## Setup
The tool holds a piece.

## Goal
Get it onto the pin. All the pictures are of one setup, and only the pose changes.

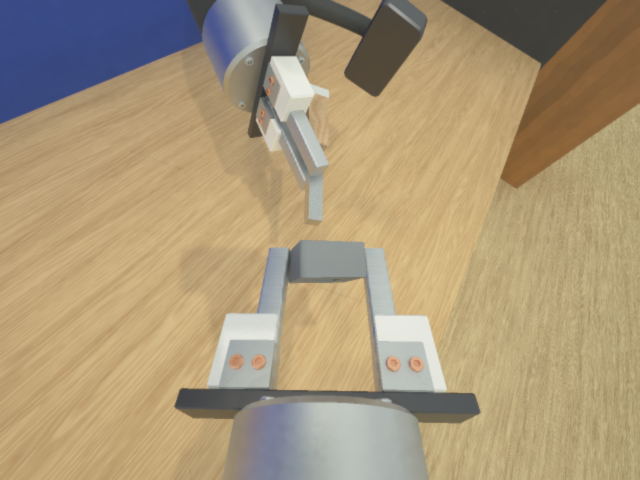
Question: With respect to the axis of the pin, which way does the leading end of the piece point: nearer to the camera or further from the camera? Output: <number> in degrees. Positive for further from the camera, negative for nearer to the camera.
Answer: -6
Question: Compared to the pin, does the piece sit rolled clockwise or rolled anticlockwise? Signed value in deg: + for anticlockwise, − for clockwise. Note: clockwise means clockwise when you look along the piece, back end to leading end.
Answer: 6
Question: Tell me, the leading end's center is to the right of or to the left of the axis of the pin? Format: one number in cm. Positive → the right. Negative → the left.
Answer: 0.61
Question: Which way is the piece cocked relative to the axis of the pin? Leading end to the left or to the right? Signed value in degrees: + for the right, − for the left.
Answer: -3
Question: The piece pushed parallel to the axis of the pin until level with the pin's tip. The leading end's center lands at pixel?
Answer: (323, 213)
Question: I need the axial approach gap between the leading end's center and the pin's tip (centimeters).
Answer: 1.97 cm

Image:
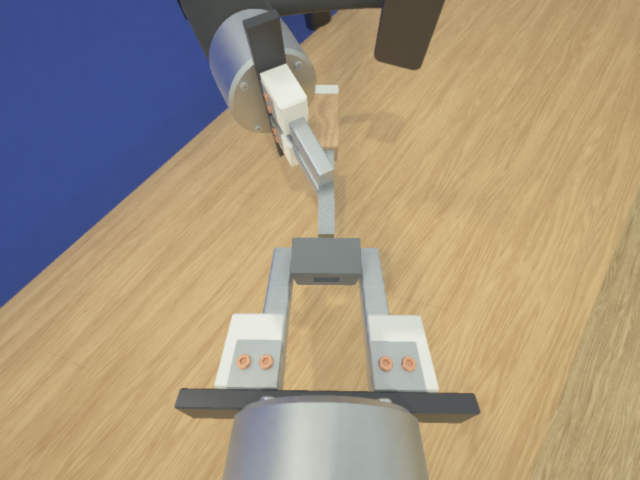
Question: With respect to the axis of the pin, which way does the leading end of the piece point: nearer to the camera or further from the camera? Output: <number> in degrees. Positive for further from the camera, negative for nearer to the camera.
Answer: 0
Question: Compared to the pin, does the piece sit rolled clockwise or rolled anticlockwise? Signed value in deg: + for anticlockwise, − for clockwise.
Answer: 0
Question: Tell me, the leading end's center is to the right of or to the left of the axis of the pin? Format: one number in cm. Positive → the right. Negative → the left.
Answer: 0.00
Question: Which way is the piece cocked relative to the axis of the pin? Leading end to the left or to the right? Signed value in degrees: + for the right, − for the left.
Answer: 0
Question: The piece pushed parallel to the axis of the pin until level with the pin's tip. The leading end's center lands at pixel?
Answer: (326, 236)
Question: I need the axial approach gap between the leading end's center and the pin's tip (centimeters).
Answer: 0.61 cm

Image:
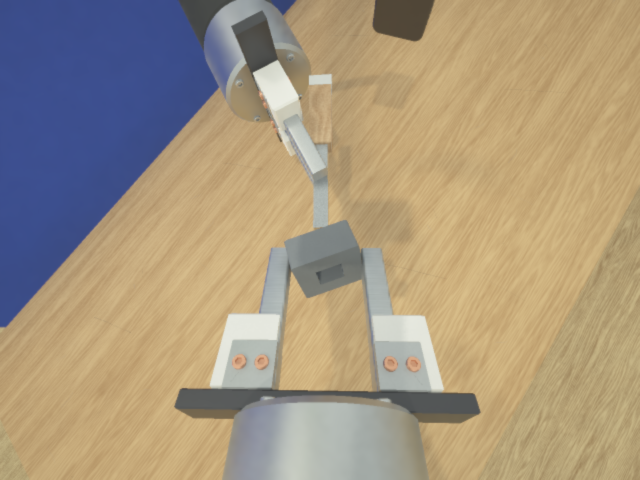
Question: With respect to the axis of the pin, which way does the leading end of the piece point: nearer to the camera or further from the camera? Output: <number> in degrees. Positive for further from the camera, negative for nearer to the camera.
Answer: 29
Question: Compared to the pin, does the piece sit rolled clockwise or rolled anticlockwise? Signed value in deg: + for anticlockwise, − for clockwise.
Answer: 3
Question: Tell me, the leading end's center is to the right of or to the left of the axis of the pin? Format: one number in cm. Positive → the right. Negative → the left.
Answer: 0.00
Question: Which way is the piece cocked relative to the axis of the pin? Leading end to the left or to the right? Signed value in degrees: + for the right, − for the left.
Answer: -16
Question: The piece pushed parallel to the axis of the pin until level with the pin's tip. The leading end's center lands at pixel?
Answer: (321, 222)
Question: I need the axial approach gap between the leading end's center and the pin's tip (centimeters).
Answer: 1.36 cm

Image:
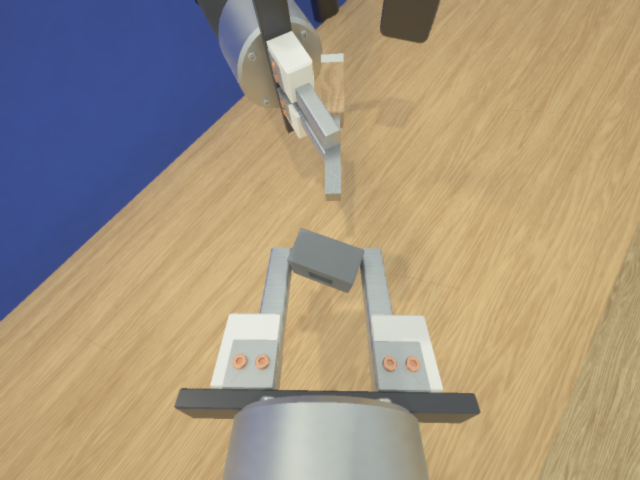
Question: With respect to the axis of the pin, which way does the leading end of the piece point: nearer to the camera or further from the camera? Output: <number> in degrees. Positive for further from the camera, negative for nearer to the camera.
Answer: 0
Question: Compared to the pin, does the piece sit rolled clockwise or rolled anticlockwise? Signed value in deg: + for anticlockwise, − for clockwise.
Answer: -3
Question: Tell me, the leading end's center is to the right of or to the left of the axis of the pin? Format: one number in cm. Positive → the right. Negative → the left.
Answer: -0.09
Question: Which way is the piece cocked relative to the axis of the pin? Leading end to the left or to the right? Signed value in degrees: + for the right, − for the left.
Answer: 20
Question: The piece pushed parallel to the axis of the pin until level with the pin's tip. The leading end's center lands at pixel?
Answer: (331, 200)
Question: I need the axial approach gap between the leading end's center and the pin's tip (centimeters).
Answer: 2.73 cm

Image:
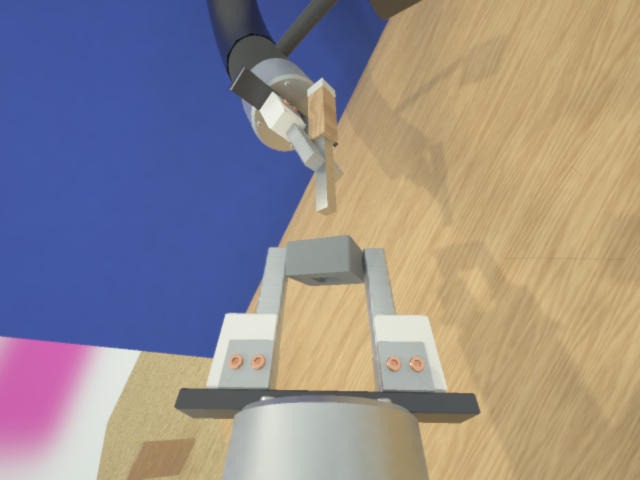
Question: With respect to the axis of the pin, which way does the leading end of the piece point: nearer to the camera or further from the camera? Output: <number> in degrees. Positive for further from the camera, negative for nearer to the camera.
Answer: -2
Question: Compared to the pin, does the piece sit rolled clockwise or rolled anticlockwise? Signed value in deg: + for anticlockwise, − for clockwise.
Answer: -20
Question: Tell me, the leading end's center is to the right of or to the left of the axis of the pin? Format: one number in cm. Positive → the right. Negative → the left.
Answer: -0.04
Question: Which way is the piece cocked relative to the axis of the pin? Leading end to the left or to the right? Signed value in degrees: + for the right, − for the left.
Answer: 3
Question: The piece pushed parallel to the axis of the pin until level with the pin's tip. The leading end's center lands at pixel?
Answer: (325, 203)
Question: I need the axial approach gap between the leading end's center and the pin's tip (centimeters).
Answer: 2.60 cm

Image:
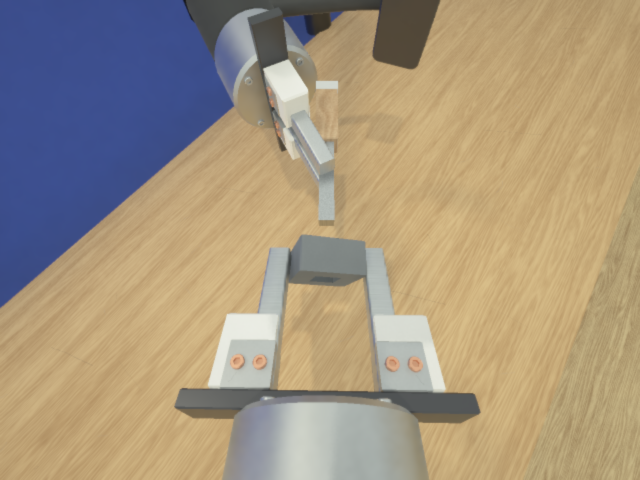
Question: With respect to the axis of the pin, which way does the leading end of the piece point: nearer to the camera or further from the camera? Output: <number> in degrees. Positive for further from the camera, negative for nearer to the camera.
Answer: 0
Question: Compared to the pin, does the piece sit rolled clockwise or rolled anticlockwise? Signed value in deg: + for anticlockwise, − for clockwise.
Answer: -17
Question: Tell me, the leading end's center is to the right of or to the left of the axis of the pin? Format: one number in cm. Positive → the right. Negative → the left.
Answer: -0.07
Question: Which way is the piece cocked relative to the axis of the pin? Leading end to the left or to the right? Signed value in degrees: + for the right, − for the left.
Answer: 0
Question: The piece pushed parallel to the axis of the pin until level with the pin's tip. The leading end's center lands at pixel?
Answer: (325, 220)
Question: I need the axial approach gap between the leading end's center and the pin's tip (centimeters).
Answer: 1.52 cm

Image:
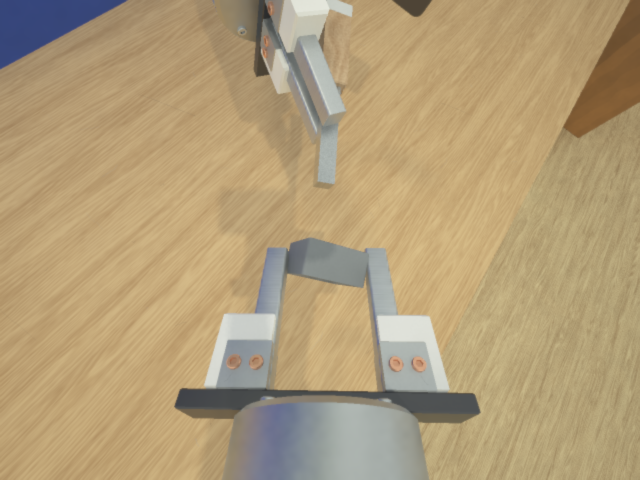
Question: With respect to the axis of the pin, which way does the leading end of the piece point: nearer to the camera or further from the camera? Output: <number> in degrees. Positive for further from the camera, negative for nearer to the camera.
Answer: 2
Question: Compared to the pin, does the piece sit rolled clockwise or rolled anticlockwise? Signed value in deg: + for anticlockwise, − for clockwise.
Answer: -6
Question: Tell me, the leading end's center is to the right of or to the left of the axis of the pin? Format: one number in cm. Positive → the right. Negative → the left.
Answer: 0.41
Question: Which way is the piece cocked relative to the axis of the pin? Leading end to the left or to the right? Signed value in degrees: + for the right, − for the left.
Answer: 8
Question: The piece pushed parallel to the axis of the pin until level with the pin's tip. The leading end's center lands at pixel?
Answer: (331, 194)
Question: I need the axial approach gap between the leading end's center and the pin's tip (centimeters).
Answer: 2.90 cm

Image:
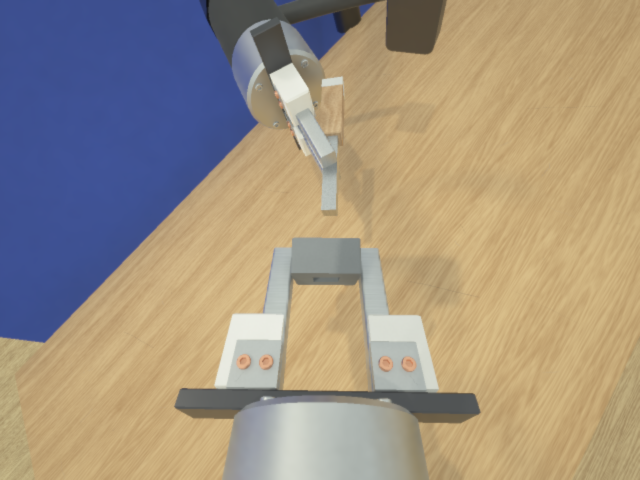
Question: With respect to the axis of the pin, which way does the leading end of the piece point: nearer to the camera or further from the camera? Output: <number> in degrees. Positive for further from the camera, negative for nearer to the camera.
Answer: -1
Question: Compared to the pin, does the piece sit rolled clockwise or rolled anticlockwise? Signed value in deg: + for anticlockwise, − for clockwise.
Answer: -10
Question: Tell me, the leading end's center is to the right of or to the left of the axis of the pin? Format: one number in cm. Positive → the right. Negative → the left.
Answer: -0.12
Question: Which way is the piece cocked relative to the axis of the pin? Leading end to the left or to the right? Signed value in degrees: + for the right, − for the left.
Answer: -2
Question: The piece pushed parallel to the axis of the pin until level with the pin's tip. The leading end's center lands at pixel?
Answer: (327, 205)
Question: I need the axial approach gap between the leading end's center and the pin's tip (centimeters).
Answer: 2.42 cm
